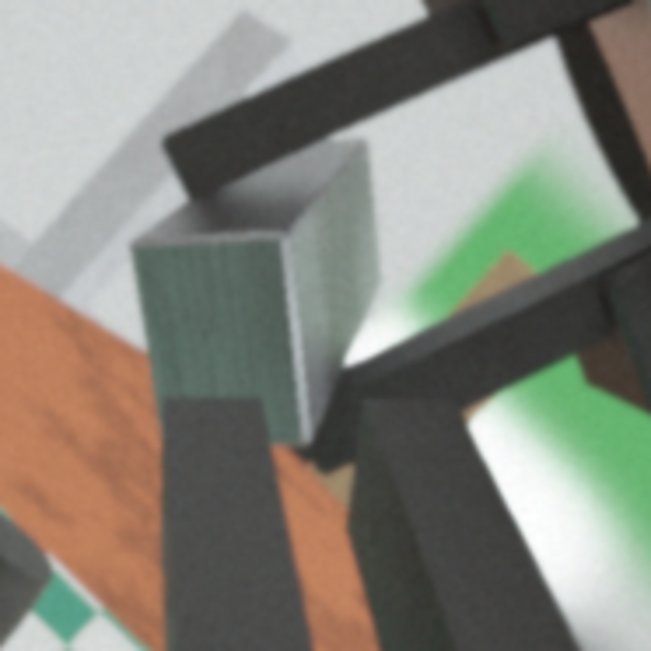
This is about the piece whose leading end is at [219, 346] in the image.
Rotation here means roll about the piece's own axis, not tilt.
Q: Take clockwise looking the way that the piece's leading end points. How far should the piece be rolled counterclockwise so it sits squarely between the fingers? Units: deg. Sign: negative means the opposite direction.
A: -20
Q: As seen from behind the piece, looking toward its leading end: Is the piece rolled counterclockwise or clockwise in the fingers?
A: Counterclockwise
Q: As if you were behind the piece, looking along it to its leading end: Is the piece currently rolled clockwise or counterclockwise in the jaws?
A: Counterclockwise
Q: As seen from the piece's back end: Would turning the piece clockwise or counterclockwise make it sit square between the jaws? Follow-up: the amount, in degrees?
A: Clockwise, 20 deg
